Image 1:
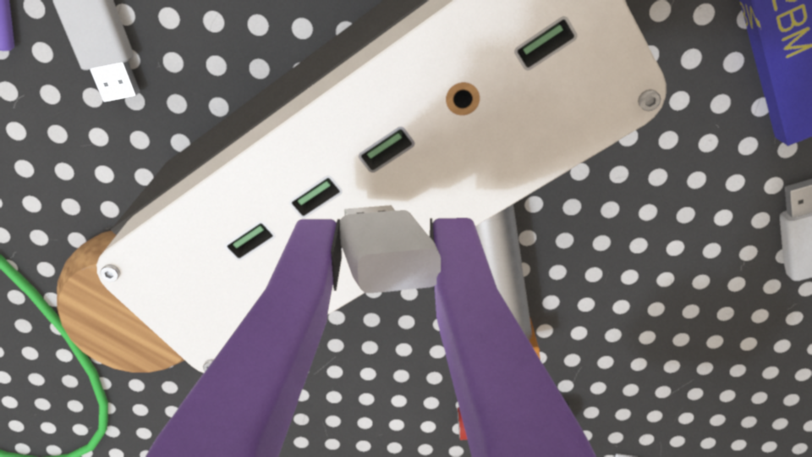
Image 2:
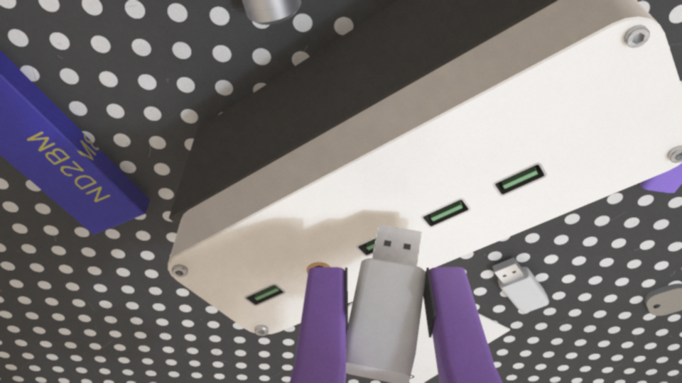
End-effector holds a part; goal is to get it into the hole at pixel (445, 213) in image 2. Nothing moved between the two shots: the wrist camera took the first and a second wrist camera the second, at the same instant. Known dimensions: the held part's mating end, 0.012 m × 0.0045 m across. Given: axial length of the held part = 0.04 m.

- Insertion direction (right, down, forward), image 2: [0.00, -0.68, 0.74]
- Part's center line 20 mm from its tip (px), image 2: (388, 296)
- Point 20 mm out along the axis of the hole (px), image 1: (305, 234)

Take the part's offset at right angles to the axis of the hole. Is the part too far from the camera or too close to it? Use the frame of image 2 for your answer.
Too close to the camera, by 4 mm.

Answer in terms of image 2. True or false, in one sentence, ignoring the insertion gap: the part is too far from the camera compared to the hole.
False, it is not too far from the camera.

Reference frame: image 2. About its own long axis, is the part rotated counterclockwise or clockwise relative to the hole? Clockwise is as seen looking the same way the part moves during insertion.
Clockwise

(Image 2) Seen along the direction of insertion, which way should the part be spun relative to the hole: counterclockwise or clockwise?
It should be spun counterclockwise.
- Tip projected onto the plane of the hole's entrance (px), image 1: (370, 200)
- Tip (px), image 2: (399, 231)
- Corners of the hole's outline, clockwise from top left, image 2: (422, 216), (461, 198), (469, 209), (430, 227)
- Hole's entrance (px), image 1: (315, 197)
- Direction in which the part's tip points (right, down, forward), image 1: [-0.20, -0.29, 0.94]

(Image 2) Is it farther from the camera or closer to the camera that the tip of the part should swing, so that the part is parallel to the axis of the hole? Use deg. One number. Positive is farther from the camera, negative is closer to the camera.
9

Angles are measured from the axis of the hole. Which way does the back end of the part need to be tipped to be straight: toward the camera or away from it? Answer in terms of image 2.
The back end needs to be tipped toward the camera.

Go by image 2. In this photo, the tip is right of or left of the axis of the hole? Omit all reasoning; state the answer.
Left
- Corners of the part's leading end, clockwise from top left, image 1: (343, 208), (391, 204), (392, 221), (344, 226)
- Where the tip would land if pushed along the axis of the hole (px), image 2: (397, 210)
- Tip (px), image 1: (368, 215)
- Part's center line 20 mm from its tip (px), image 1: (381, 239)

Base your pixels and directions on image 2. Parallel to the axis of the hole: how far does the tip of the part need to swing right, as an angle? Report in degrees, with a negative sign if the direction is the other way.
-14

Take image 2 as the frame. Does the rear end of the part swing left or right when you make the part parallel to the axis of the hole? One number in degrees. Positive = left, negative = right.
-14
